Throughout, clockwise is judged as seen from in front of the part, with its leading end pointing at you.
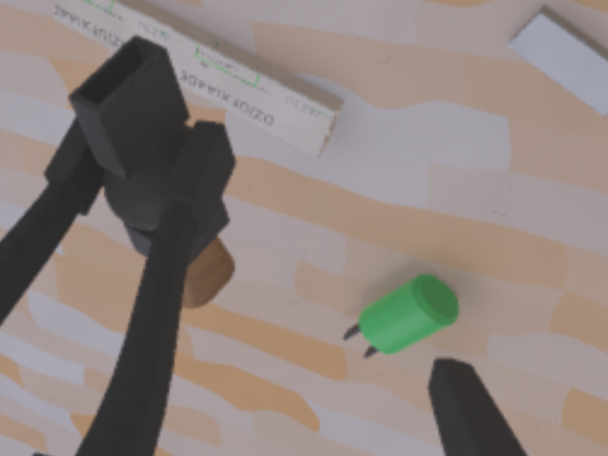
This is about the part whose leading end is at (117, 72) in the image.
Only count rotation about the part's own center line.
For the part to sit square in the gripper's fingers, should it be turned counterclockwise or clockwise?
Counterclockwise

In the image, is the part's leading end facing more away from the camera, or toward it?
Toward

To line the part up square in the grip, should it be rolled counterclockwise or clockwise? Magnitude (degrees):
20° counterclockwise
